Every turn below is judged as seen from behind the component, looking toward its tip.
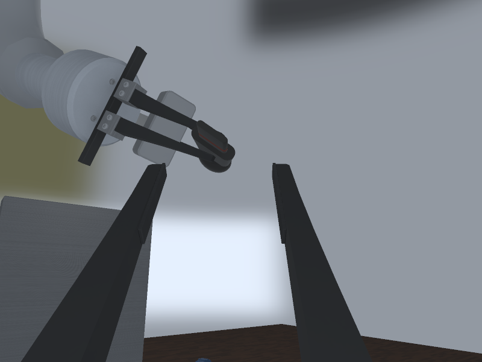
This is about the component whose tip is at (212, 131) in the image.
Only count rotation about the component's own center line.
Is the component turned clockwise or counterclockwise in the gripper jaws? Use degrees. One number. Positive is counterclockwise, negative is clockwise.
10
